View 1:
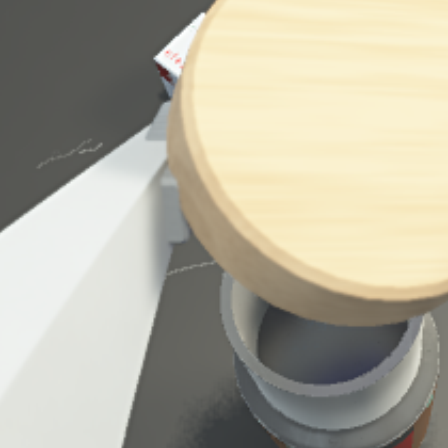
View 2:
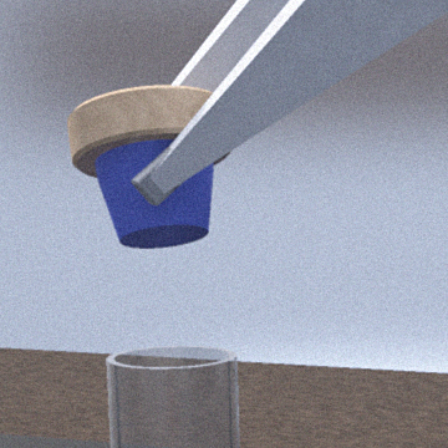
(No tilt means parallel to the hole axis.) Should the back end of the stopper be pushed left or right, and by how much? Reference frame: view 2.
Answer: Right, 5°

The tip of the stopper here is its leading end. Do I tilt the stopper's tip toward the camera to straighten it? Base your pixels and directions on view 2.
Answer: No.

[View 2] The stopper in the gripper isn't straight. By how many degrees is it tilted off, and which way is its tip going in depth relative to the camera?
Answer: 20°, tip toward the camera

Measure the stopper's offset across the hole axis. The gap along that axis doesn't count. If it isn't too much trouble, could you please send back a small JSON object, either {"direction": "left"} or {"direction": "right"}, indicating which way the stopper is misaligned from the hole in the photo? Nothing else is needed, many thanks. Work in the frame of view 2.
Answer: {"direction": "left"}

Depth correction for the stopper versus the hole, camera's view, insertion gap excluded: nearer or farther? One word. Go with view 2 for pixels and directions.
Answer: farther
